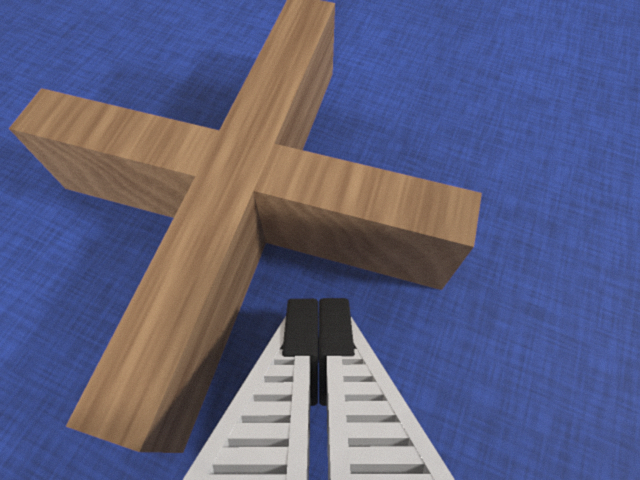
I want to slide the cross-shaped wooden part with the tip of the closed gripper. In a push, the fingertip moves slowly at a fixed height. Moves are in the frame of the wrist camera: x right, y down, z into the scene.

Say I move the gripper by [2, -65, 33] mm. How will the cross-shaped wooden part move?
It slides, and turns counterclockwise by about 30° (seen from above).

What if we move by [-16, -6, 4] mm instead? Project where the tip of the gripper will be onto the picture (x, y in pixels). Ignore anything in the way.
[261, 297]

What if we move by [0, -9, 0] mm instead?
[318, 291]
